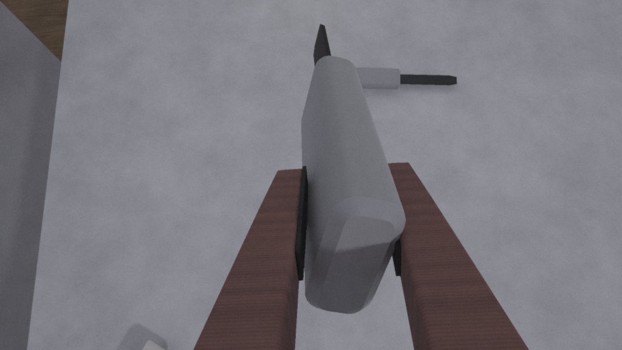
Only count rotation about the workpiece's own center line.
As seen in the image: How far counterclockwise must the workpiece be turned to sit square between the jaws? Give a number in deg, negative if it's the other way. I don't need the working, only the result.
19
